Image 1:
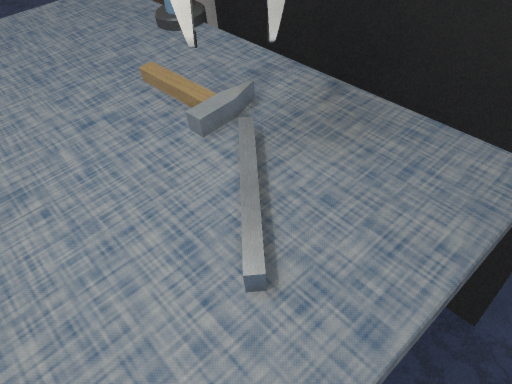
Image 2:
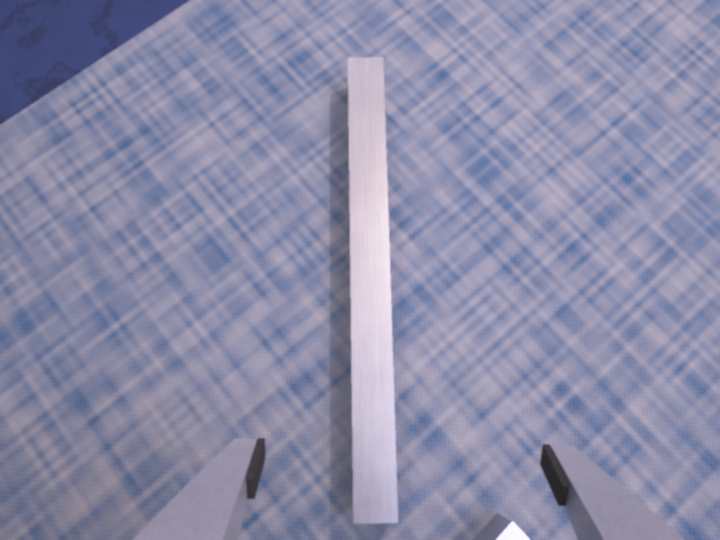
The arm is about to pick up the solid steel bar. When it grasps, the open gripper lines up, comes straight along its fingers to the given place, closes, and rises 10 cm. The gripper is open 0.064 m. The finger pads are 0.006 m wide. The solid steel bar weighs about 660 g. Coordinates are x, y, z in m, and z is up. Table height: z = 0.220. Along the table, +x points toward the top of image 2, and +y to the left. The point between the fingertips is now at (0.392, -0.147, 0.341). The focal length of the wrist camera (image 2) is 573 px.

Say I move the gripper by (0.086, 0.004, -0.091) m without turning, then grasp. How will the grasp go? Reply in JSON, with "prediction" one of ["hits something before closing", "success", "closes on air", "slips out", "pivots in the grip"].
{"prediction": "closes on air"}

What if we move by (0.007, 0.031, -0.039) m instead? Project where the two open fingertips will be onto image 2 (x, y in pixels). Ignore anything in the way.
(183, 421) and (396, 426)

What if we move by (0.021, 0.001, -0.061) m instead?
(292, 382) and (477, 386)
